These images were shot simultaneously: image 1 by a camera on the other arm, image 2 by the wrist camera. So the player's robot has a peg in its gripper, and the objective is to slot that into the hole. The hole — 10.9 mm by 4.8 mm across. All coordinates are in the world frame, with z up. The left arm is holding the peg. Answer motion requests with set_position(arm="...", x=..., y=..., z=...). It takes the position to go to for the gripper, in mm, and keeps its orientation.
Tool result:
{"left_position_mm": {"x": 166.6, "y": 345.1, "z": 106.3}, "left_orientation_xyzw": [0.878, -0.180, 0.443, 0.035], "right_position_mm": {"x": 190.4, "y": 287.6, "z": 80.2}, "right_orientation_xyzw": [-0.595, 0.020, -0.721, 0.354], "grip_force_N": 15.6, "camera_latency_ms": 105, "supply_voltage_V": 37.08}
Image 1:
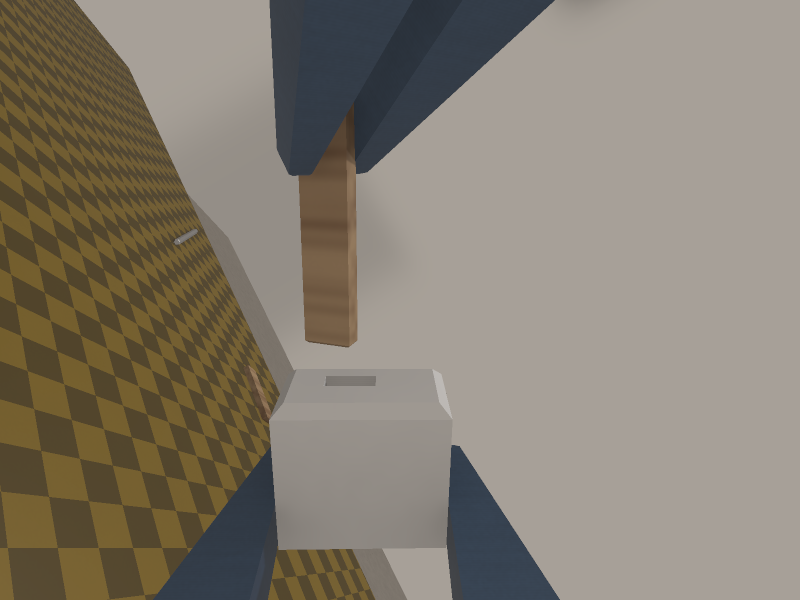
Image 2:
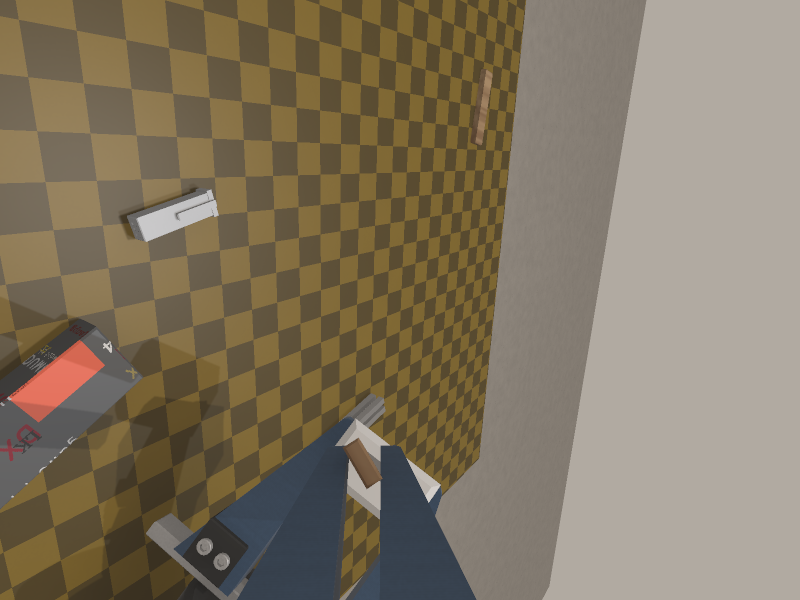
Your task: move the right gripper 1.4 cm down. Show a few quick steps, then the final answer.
Now at {"x": 190.4, "y": 287.6, "z": 80.2}
Move by {"x": 0.0, "y": 0.0, "z": -14.0}
x: 190.4 + 0.0 = 190.4
y: 287.6 + 0.0 = 287.6
z: 80.2 - 14.0 = 66.2
=> set_position(arm="right", x=190.4, y=287.6, z=66.2)
